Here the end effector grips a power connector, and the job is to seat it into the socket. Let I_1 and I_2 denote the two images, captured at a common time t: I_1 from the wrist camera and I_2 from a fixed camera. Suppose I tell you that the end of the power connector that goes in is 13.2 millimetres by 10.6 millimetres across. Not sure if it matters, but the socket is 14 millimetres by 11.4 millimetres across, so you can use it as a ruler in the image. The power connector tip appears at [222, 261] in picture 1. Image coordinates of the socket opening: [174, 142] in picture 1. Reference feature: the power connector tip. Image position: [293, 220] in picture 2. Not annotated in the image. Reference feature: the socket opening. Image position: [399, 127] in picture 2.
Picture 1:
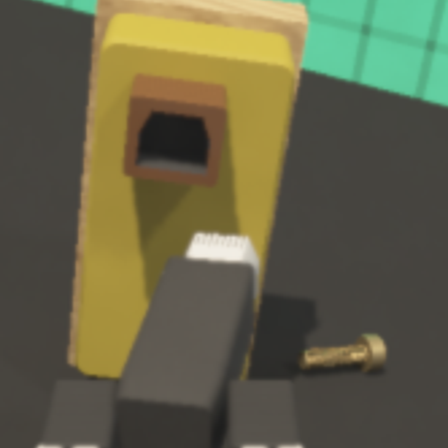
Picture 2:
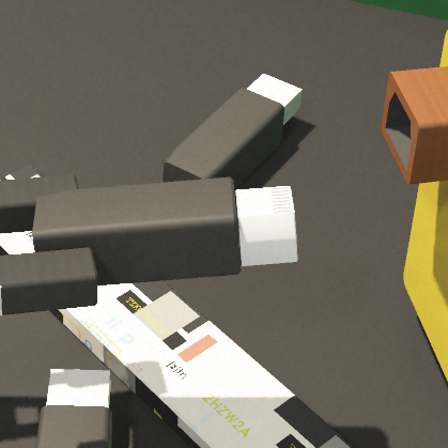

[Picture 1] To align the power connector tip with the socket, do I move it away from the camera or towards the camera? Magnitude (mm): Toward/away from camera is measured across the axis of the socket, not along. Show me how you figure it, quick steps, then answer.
Picture 1: leading end at [222, 261], socket at [174, 142]
Picture 2: leading end at [293, 220], socket at [399, 127]
Let g be the gap along the axis, d the offset away from picture 1's camera, and s the offset to the right in picture 1
s ≈ 9.8 mm
In picture 1 it looks 19.9 mm out along the axis: 0.34 g + 0.94 d - 0.06 s = 19.9
In picture 2 it looks 23.0 mm out along the axis: 0.95 g + 0.18 d - 0.26 s = 23.0
Solving: g = 24.4 mm, d = 13.0 mm
Answer: Towards, 13.0 mm

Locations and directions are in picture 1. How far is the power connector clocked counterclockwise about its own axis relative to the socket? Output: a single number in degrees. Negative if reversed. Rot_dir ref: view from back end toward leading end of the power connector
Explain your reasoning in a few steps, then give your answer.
Across its leading end, its midline runs from [186, 258] to [258, 264]
Matched to the socket, that would run from [186, 253] to [258, 268]
So it's rolled about 8° counterclockwise
Answer: 8

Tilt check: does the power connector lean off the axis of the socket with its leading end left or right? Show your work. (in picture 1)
Leading end at [222, 261]
50 mm back along its center line: [165, 432]
If it were straight, that would be at [223, 412]
The difference has a component of 57.5 px left
At about 6.9 px/mm, that's 57.5 / 6.9 = 8.3 mm
Its back end leans asin(8.3 / 50) = 10° that way, so its leading end points right
Answer: Right

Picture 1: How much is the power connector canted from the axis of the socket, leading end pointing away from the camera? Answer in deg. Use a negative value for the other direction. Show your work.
If it were straight, the power connector would be seen about 25° from end-on
It's seen about 31° from end-on
Its back end leans 31 - 25 = 6° away from the camera, so its leading end points towards the camera
Answer: -6

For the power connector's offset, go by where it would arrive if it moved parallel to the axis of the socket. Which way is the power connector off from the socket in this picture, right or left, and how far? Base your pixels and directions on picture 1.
Right, 9.8 mm

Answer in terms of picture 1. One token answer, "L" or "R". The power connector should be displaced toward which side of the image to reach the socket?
L
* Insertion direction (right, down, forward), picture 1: [0.00, -0.52, 0.85]
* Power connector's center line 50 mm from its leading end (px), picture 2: [46, 240]
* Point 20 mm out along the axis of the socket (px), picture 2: [305, 137]
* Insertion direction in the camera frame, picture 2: [0.98, -0.09, 0.18]
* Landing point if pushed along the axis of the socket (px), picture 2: [409, 206]
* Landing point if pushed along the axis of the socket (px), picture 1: [221, 207]
